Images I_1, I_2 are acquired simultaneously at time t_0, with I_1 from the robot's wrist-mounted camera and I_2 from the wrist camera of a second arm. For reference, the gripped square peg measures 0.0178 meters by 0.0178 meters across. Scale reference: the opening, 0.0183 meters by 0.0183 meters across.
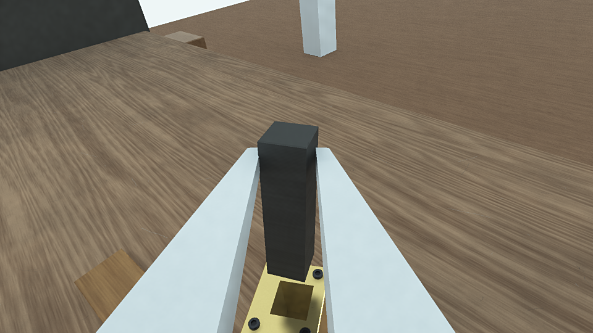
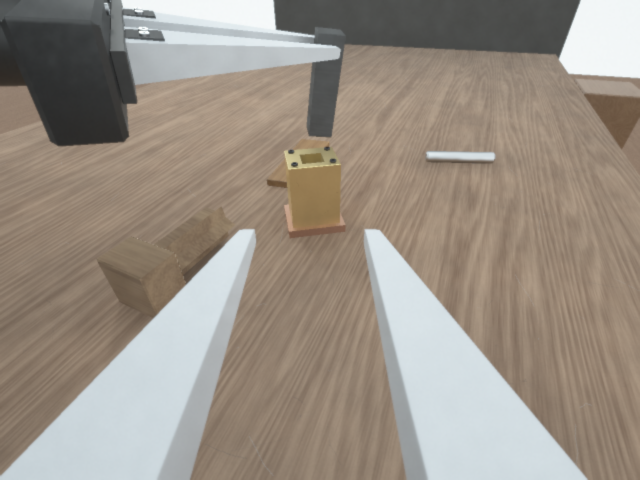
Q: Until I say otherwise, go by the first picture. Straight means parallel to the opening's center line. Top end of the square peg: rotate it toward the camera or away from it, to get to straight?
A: Toward

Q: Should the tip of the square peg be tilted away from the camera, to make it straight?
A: Yes

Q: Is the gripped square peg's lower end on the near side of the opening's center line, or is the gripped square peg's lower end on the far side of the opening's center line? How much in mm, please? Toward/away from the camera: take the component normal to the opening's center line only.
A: Far side, 5.3 mm

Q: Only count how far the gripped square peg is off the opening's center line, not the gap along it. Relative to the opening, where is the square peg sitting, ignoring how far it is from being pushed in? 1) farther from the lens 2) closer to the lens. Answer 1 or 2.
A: 1

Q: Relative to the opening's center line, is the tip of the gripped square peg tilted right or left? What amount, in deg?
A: Left, 7 degrees

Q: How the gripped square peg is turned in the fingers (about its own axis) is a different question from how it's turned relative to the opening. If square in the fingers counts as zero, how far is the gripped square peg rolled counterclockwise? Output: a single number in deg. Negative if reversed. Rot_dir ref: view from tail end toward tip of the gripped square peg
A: -16
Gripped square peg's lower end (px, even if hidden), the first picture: (291, 263)
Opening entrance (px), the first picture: (292, 299)
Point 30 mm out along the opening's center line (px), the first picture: (284, 263)
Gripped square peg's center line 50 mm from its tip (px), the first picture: (289, 176)
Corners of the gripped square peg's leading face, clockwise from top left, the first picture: (280, 247), (313, 254), (304, 282), (268, 273)
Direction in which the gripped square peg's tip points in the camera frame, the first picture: [0.00, 0.85, 0.52]
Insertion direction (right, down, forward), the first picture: [0.10, 0.80, 0.60]
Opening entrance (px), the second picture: (311, 158)
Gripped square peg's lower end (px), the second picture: (318, 132)
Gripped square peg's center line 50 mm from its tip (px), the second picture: (326, 63)
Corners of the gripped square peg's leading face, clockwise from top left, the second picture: (306, 127), (327, 128), (330, 137), (309, 136)
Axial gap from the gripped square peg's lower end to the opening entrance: 21.5 mm
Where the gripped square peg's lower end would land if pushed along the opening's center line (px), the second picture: (319, 157)
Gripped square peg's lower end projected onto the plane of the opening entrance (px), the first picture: (296, 288)

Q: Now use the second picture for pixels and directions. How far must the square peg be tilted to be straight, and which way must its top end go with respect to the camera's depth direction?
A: 3 degrees, top end away from the camera
